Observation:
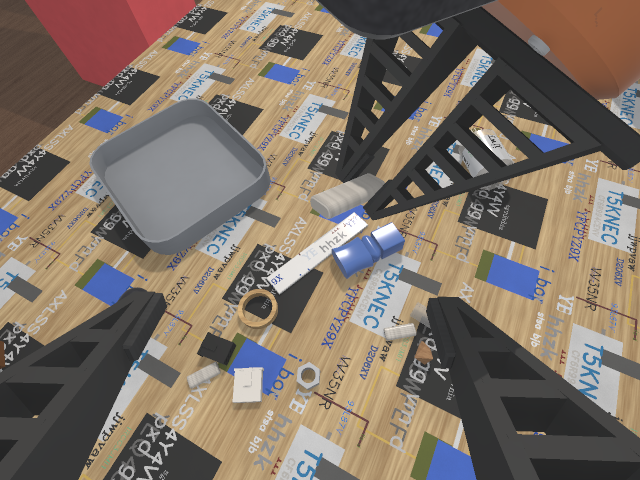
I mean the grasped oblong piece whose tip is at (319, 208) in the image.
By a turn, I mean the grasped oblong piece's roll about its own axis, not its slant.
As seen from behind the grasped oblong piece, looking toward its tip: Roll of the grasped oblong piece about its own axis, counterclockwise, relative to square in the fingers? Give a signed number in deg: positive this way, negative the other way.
-23.3
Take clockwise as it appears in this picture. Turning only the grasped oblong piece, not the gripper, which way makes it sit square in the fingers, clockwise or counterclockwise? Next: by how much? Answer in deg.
Clockwise, 23.3°
